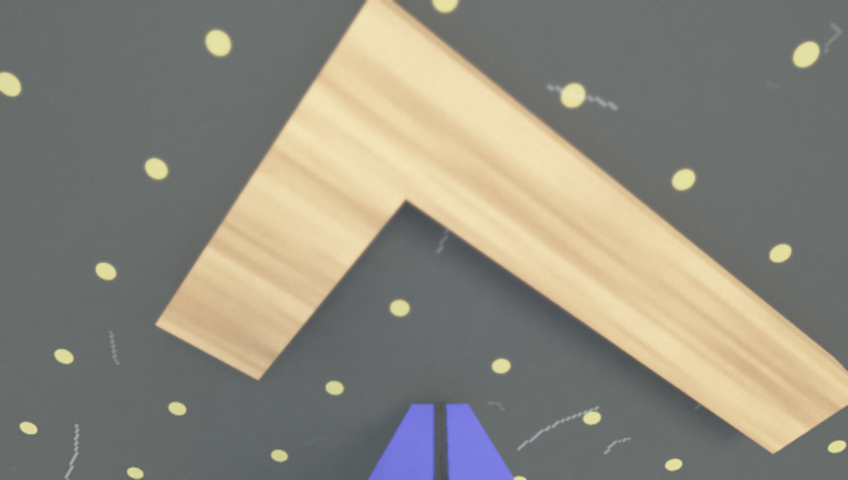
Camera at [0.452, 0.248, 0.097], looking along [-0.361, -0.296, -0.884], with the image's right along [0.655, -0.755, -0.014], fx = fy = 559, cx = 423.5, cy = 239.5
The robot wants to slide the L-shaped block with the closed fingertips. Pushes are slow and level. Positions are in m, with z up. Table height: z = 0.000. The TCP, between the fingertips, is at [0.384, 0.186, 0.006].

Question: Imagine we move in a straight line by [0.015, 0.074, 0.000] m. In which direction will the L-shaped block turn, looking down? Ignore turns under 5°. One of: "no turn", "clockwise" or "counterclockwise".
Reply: clockwise
